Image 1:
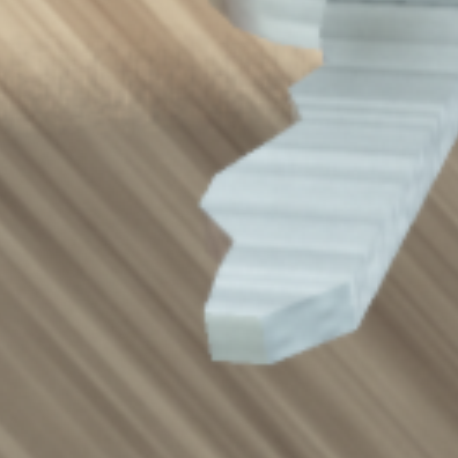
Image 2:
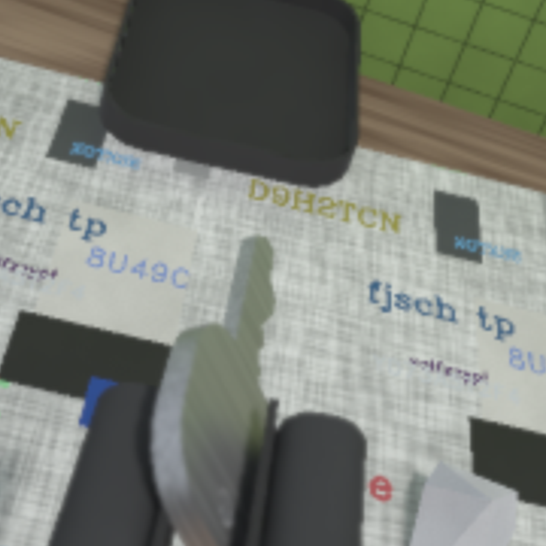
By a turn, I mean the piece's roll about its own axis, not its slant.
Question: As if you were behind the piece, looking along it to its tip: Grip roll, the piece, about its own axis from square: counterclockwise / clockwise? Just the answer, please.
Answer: Counterclockwise
